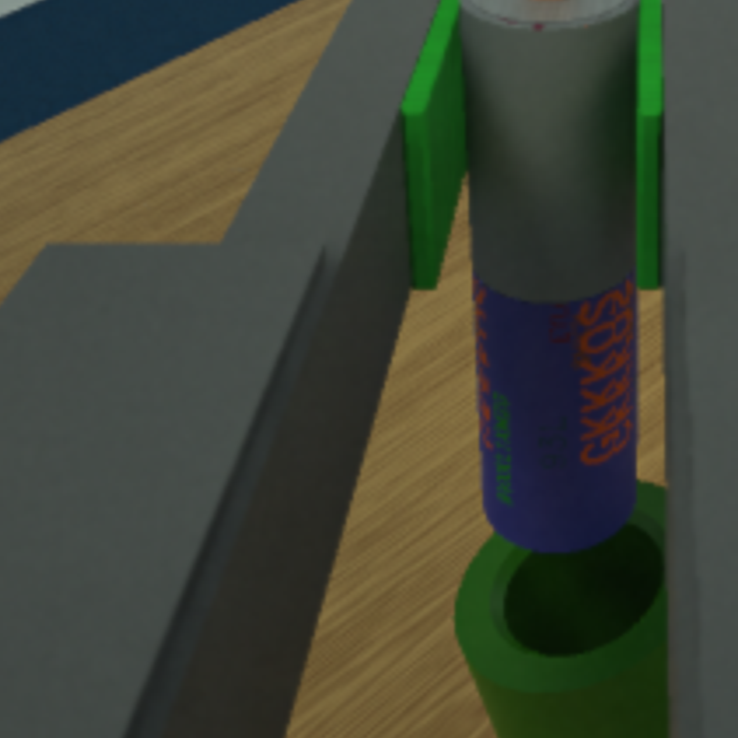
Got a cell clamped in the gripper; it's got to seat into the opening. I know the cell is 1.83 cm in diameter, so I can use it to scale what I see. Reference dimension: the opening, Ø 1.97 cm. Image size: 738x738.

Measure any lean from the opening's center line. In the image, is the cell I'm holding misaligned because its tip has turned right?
No

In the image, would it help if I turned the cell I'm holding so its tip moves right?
Yes

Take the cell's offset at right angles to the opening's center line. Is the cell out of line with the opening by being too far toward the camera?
No

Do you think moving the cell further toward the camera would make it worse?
No
